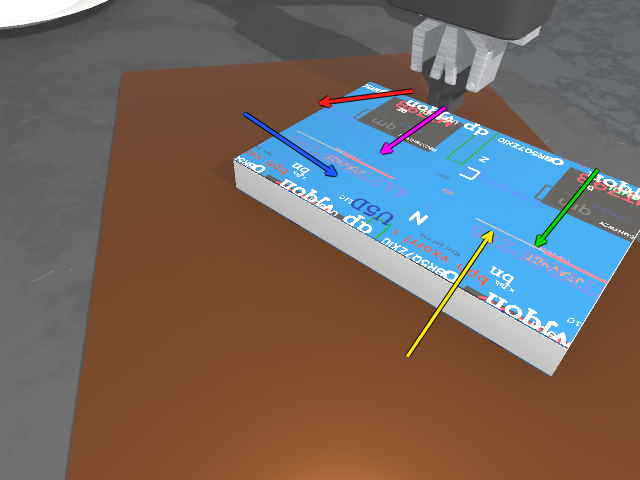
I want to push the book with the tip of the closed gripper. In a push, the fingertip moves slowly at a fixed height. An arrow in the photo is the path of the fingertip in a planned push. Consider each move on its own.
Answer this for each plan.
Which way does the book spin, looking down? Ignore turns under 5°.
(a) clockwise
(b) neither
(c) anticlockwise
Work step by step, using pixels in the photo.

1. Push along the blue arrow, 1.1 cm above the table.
Center of mass: (437, 192)
Path: (245, 114) to (335, 174)
Looking along the push, its line passes 3.2 cm right of the center of mass.
Pushing on the right turns it counterclockwise.
Answer: c

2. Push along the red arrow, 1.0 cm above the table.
Center of mass: (437, 192)
Path: (411, 91) to (320, 102)
Looking along the push, its line passes 10.9 cm right of the center of mass.
Pushing on the right turns it counterclockwise.
Answer: c
